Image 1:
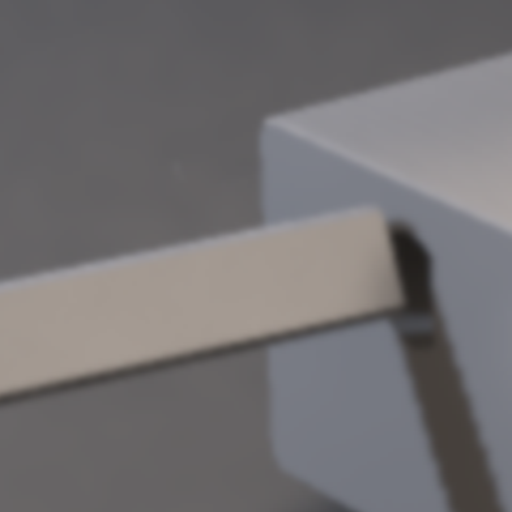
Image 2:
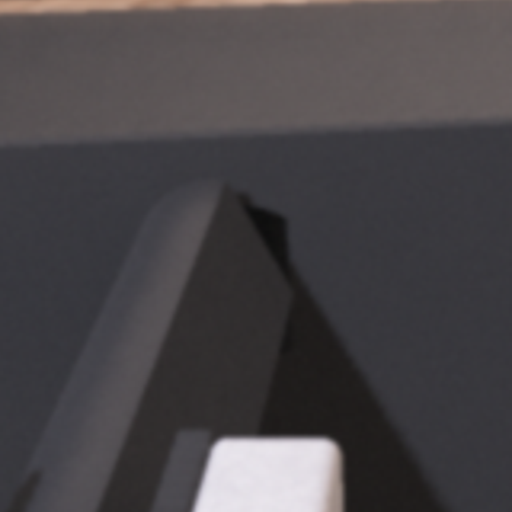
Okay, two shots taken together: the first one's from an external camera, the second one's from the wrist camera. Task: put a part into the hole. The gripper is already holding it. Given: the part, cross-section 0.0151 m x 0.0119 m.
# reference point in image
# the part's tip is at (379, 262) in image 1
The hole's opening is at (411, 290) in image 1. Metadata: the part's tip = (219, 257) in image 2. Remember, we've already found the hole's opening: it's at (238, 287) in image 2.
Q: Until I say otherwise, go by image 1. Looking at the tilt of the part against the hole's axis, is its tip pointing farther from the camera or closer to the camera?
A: Closer
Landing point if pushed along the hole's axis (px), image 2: (218, 244)

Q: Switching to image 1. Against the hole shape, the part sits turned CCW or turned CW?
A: CCW
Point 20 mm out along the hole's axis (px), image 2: (248, 366)

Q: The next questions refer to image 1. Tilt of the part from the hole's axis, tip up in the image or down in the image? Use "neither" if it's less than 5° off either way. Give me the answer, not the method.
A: neither

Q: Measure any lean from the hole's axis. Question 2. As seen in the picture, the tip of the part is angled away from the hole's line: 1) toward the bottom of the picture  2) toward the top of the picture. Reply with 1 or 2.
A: 1
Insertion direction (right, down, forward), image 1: [0.80, -0.19, 0.57]
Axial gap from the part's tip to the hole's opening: 3.7 mm
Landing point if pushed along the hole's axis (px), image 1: (402, 255)
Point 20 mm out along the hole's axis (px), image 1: (286, 327)
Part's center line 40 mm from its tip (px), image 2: (154, 436)
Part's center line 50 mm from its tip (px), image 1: (26, 339)
